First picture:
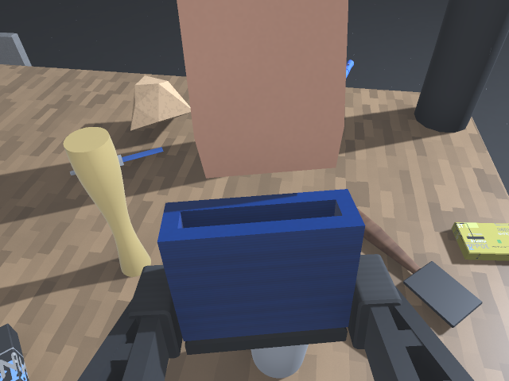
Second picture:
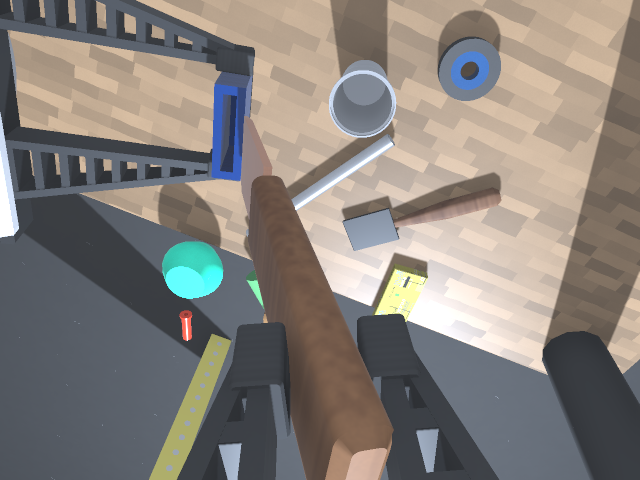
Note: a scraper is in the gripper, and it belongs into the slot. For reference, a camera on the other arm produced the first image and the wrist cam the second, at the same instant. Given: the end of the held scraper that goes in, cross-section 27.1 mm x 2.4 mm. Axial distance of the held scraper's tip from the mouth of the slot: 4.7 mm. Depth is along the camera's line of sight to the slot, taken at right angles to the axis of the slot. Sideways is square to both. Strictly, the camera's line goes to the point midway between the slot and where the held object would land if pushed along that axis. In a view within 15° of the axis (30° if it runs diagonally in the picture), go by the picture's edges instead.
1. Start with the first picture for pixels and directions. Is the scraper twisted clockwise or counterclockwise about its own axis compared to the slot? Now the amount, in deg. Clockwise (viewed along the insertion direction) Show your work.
Across its tip, its midline runs from [206, 177] to [334, 166]
Matched to the slot, that would run from [206, 176] to [335, 166]
So it's rolled about 1° counterclockwise
=> 1 degree counterclockwise
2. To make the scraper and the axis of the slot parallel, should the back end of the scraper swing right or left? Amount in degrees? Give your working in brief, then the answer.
Tip at [271, 171]
20 mm back along its center line: [265, 61]
If it were straight, that would be at [268, 66]
The difference has a component of 2.2 px left
At about 6.06 px/mm, that's 2.2 / 6.06 = 0.4 mm
Its back end leans asin(0.4 / 20) = 1° that way, so its tip points right
=> 1 degree right
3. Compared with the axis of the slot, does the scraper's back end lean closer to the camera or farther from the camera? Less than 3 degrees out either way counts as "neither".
farther
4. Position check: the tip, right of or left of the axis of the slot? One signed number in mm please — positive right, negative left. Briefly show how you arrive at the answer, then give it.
Tip at [271, 171], slot at [259, 213]
Gap along the axis ≈ 4.7 mm
Pushed straight in, it lands at [271, 191]
Its miss has a component of 12.6 px right
Scale that way ≈ 5.23 px/mm
Offset = 12.6 / 5.23 = 2.4 mm
=> +2.4
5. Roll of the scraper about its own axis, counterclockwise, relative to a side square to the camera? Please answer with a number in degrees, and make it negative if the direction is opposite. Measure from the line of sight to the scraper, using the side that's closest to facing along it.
+5
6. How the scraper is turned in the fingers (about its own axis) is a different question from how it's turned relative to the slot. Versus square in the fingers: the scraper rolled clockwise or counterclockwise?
clockwise
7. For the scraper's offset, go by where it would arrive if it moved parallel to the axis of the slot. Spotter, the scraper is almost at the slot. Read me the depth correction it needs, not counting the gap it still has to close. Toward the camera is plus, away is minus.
+6.7 mm
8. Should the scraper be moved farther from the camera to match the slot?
No
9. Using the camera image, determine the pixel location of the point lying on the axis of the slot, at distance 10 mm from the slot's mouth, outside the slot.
[257, 167]
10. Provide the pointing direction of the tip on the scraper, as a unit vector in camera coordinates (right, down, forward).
[0.06, 0.92, 0.39]
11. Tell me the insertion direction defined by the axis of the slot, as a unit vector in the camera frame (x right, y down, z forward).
[0.04, 0.81, 0.58]
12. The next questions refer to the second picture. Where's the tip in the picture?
[244, 149]
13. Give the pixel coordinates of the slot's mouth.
[228, 135]
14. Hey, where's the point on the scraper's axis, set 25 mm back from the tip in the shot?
[253, 178]
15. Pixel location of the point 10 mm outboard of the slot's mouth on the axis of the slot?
[224, 144]
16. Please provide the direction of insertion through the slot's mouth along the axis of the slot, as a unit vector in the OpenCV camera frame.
[-0.04, -0.52, 0.85]
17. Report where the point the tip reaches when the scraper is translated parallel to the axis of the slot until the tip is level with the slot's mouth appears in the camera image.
[245, 144]
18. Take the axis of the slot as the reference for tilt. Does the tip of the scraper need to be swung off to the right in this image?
Yes.
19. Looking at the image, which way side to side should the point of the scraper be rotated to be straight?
Right
